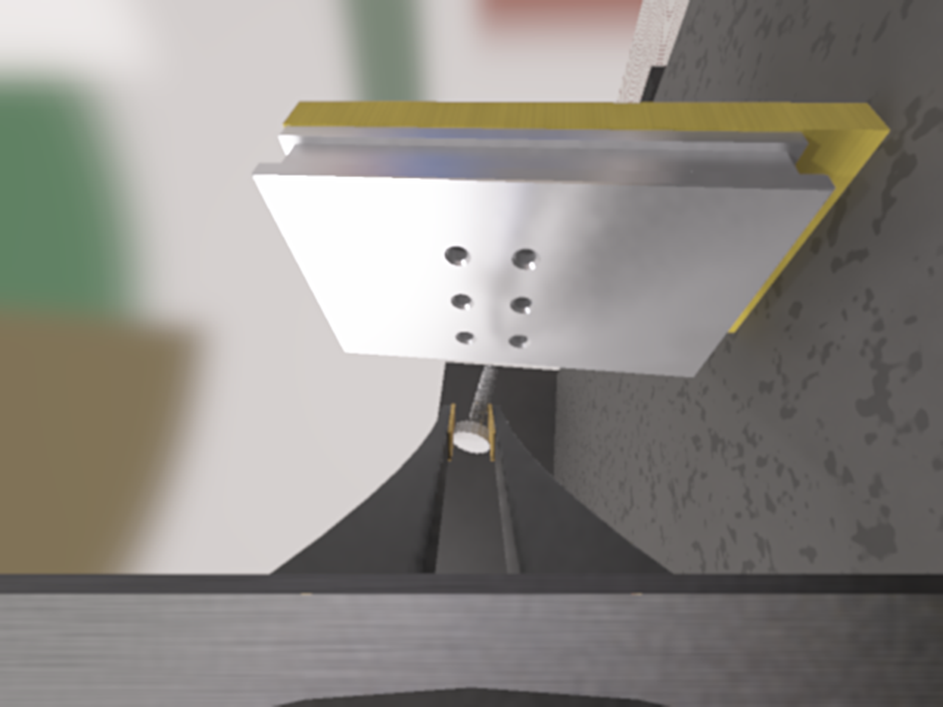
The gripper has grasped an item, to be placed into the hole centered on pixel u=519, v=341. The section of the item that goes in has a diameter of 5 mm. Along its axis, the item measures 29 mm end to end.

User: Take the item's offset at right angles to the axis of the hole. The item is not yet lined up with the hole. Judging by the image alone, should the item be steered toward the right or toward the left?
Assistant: Toward the right

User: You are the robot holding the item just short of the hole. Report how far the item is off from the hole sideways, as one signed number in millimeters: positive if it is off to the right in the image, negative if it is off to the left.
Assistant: -9 mm

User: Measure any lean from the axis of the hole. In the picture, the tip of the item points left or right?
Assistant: right

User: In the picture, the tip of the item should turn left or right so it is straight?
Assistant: left

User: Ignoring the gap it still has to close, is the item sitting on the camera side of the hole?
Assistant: No

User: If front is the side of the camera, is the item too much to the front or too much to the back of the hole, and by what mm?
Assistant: Too much to the back, 7 mm.

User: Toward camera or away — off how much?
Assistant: 7 mm away from the camera.

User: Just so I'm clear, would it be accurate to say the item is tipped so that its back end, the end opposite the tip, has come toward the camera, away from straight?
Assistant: Yes
